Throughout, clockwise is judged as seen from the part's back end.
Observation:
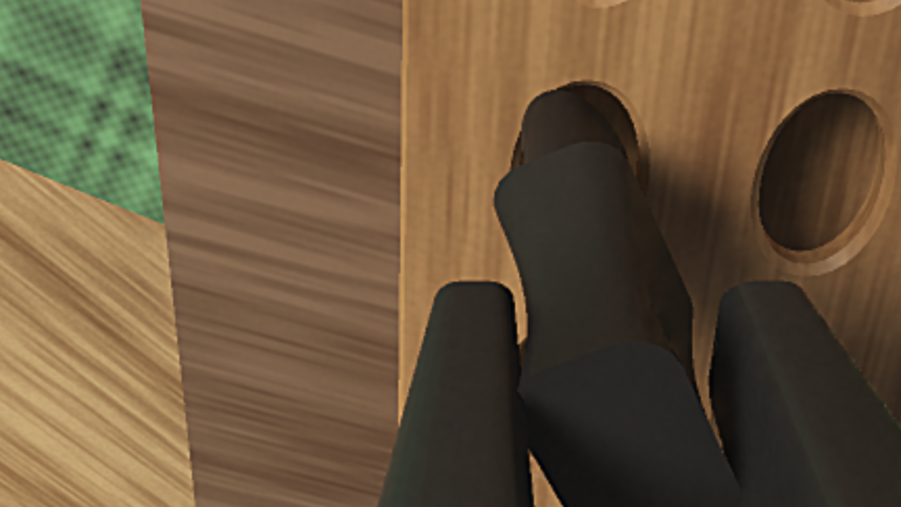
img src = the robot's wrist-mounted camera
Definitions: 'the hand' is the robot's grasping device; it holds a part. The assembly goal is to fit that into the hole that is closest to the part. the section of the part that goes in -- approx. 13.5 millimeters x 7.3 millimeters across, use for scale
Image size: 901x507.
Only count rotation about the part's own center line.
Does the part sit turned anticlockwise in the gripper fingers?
Yes
